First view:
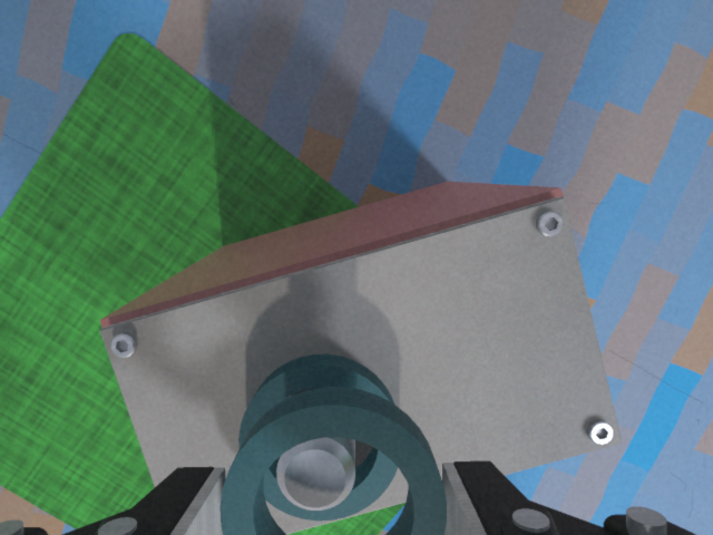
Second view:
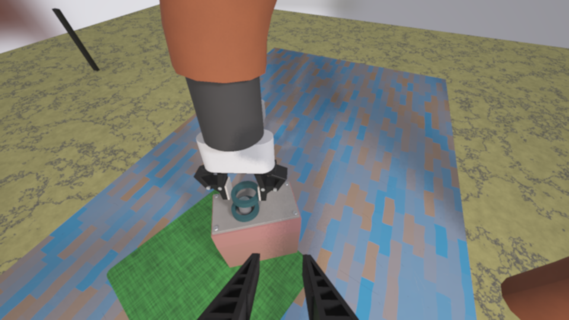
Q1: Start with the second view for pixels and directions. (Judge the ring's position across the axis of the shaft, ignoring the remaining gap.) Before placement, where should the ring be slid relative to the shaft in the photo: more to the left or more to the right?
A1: It should be slid more to the left.
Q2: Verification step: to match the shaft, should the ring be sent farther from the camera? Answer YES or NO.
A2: NO
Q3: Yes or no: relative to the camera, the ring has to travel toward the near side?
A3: Yes
